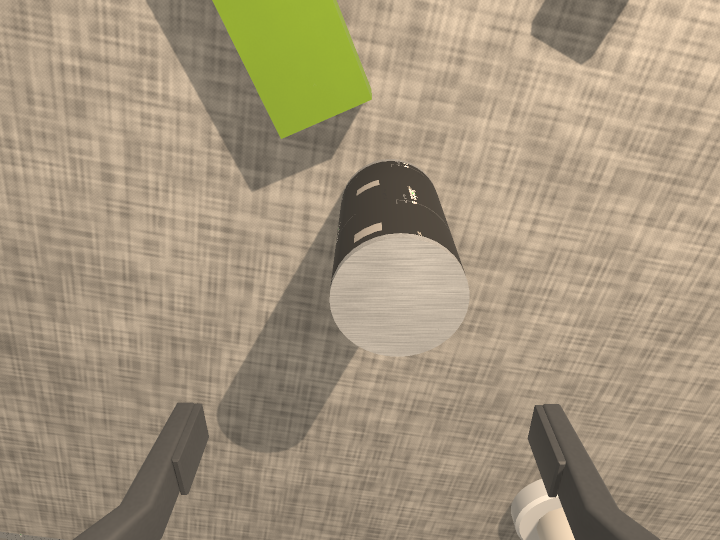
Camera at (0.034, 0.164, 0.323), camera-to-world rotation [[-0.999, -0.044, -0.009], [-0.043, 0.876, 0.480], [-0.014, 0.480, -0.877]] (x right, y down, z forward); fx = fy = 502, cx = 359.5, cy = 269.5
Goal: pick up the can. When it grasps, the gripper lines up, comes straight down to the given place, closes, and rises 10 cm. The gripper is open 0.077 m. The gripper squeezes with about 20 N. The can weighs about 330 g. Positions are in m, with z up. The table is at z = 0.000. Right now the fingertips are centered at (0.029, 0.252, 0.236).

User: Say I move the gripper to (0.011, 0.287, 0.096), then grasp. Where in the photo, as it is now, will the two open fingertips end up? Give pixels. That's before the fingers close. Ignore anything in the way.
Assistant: (325, 269) and (475, 269)

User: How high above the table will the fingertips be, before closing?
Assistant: 0.096 m

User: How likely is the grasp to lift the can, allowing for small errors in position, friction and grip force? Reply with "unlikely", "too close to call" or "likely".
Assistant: likely
